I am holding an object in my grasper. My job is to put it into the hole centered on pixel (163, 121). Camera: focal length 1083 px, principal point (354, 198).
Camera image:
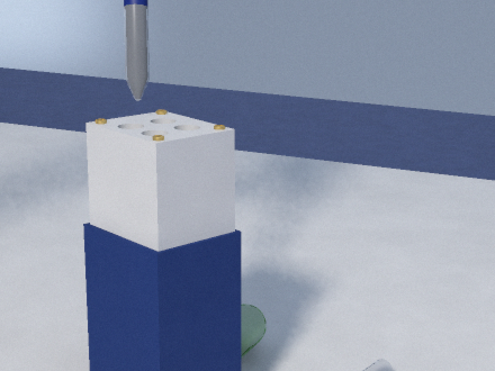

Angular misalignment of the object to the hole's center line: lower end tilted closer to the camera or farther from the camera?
Closer
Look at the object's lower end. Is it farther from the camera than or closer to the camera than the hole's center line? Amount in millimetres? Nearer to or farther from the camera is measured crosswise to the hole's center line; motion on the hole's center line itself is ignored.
Can't tell exactly from this view: somewhere between 0.0 mm and 12.0 mm farther. A closer look or another angle would help.
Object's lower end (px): (137, 99)
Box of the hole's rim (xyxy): [150, 118, 176, 123]
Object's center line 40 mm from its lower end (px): (136, 25)
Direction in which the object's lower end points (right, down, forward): [0.04, 0.99, -0.10]
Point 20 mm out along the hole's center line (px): (162, 83)
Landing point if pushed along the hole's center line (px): (138, 118)
